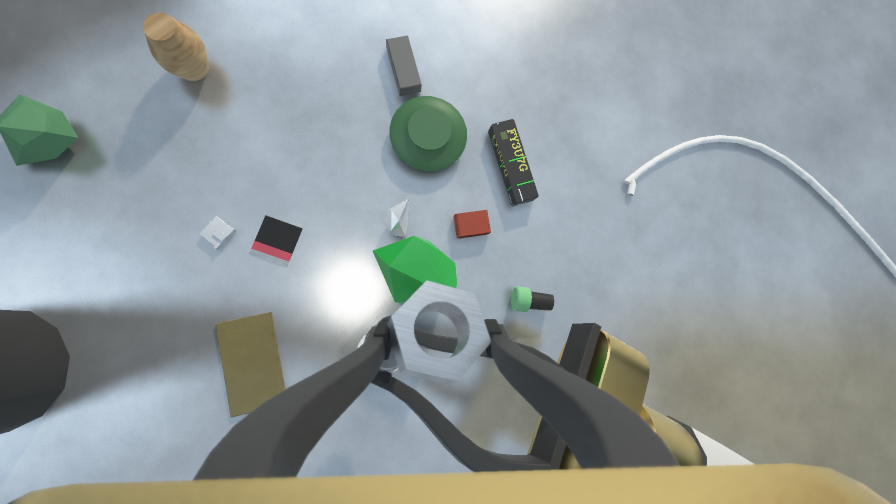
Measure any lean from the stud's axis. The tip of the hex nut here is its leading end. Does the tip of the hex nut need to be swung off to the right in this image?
Yes.
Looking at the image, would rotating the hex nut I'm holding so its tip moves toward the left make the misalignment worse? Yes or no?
Yes
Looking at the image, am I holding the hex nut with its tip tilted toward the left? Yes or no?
Yes
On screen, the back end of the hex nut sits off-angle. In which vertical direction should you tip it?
Down
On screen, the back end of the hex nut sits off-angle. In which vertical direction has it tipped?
Up
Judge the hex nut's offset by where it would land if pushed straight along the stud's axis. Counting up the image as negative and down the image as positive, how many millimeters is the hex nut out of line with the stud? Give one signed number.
-2.5 mm
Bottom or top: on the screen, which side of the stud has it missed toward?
top
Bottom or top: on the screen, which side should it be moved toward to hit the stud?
bottom
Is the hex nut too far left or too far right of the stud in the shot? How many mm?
Right, 16.4 mm
